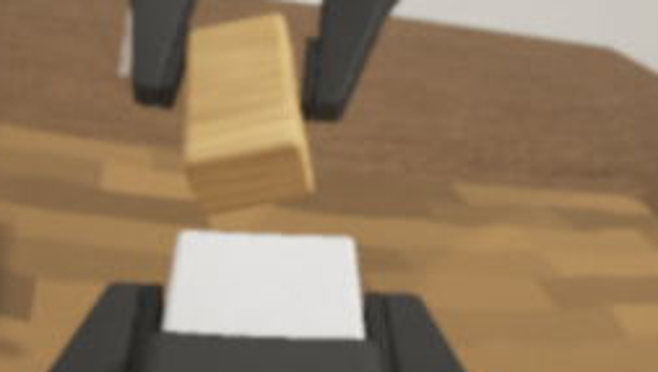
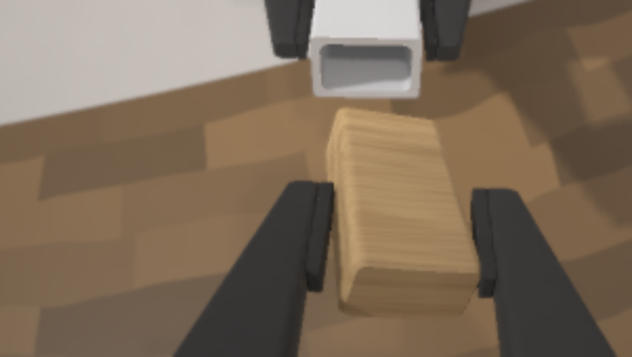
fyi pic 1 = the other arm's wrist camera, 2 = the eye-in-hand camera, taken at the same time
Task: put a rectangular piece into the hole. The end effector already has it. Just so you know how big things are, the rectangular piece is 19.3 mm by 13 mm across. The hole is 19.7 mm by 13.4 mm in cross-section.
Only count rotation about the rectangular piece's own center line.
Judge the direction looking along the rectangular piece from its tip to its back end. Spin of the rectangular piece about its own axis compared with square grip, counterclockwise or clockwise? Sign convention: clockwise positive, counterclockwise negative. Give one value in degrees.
-14
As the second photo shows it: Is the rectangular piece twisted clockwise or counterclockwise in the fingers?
Clockwise
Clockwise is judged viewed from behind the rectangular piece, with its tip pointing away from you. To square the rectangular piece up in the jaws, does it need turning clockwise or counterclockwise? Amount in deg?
14 degrees counterclockwise
